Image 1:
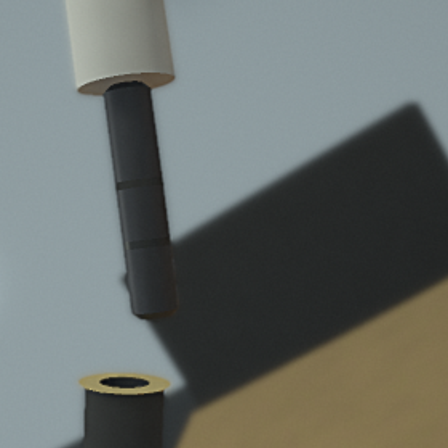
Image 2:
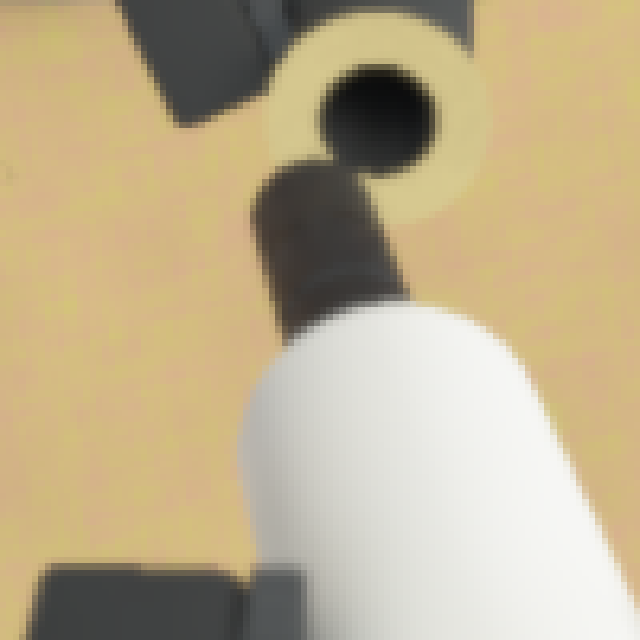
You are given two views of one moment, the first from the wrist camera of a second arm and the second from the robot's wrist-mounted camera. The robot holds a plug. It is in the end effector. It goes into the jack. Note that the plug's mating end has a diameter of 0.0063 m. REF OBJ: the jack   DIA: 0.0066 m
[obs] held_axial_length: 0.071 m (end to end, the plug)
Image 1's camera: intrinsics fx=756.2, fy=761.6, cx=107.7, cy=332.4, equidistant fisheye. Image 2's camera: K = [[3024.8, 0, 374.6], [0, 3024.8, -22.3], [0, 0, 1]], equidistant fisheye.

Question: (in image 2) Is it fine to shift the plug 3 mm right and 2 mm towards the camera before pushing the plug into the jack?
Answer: No. Tilt the plug's back end 8.7° left, pivoting on its tip. Then make that move, and push it straight in.
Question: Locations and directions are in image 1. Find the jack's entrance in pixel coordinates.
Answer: (124, 382)
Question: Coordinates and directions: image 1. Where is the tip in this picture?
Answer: (156, 317)
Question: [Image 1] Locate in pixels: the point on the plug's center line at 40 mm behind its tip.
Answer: (116, 11)
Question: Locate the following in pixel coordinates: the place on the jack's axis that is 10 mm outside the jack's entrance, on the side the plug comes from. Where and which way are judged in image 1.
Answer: (126, 305)
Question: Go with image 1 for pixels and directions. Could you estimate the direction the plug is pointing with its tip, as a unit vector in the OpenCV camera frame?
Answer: [0.13, 0.98, 0.12]
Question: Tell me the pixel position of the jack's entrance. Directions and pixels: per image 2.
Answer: (378, 120)
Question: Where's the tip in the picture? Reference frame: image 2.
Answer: (310, 210)
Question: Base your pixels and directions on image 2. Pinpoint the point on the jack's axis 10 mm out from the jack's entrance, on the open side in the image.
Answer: (373, 185)
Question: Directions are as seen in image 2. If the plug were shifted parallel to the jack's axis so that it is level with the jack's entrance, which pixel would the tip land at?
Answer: (316, 154)
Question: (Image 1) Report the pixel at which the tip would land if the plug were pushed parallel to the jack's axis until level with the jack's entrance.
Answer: (154, 382)
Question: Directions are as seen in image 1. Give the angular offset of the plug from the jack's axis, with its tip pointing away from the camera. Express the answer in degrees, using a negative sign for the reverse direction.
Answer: -2.4
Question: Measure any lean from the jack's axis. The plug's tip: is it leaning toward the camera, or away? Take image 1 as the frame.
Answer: toward
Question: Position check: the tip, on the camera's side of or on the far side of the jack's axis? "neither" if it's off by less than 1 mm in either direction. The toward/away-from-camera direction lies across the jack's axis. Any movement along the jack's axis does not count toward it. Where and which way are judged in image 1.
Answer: neither
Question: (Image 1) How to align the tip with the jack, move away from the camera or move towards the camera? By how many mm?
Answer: towards, 1 mm
